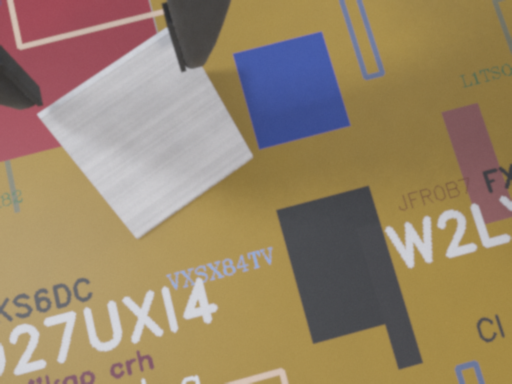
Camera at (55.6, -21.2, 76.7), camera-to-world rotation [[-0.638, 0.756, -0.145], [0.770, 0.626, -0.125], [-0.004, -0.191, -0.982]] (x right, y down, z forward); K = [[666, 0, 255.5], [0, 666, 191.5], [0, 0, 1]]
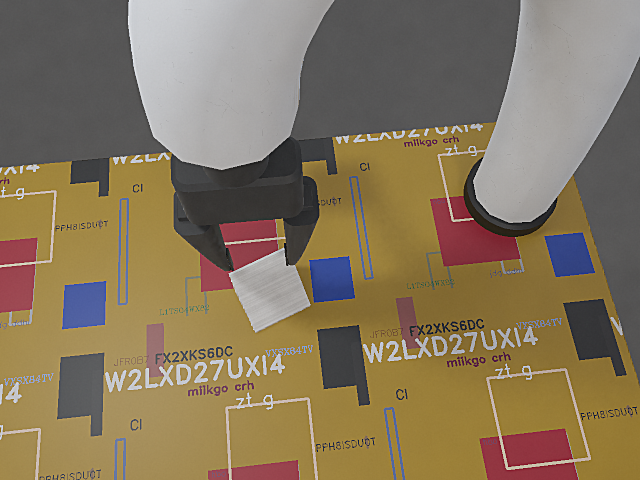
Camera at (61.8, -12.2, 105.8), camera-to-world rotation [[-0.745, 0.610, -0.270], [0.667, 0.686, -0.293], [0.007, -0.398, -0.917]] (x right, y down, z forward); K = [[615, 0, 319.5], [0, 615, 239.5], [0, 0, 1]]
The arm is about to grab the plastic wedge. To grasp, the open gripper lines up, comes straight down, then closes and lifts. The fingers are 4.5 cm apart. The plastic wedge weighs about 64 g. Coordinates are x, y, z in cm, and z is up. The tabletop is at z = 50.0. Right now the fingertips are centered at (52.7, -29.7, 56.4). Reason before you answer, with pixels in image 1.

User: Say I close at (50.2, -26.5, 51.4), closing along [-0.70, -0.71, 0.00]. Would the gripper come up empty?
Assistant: Open fingertips: (236, 72) and (247, 182)
Their height above the table: 1.4 cm
Way in: clear.
The fingers overlap it by 0.3 cm from their tips.
They meet a corner or a slope.
That's too steep for friction to hold.
Answer: Yes.
